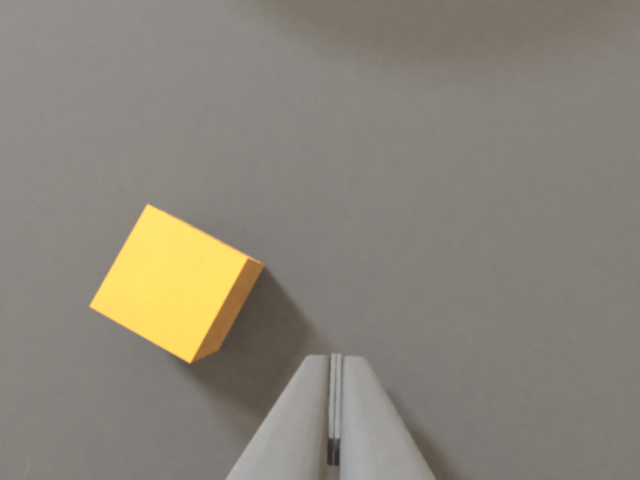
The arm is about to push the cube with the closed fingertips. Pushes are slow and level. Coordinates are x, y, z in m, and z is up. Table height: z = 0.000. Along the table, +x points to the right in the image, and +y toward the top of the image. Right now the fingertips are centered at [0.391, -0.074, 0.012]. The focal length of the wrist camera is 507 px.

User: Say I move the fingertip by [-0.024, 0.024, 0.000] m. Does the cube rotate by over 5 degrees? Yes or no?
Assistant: Yes

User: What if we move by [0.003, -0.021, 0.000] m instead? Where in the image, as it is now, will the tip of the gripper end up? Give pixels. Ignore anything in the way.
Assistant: [351, 457]

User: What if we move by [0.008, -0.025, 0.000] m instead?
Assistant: [369, 477]

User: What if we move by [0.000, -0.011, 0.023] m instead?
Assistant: [335, 440]
